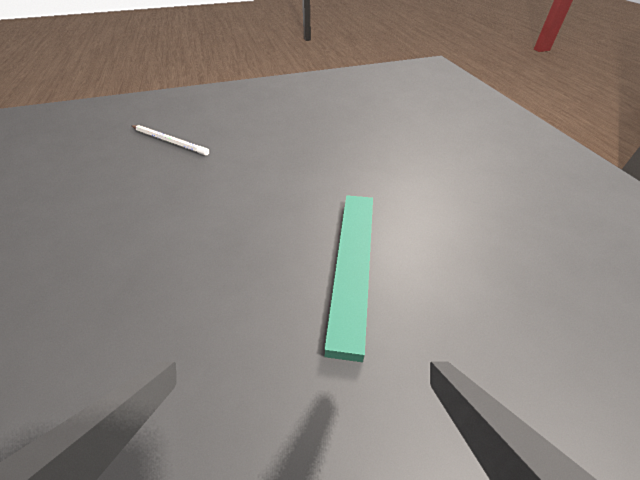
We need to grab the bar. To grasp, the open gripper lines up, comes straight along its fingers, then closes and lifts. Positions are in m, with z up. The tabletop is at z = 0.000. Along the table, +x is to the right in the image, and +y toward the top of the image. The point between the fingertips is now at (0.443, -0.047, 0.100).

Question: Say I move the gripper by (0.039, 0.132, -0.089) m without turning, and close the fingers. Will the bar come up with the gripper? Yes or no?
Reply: Yes

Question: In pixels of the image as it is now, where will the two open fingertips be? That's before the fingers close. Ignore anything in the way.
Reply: (295, 263) and (416, 263)

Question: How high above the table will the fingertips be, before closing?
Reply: 0.010 m

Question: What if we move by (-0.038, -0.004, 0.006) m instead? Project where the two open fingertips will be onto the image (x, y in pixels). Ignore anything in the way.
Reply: (75, 376) and (340, 376)

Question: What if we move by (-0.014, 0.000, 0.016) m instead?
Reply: (127, 357) and (403, 356)

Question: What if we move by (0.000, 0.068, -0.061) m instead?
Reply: (233, 309) and (387, 309)

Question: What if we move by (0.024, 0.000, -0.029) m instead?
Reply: (244, 395) and (465, 395)

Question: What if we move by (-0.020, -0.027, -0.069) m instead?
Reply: (165, 476) and (372, 476)

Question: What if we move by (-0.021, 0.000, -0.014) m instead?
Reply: (140, 385) and (376, 384)

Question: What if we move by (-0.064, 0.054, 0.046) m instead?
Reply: (32, 209) and (279, 208)
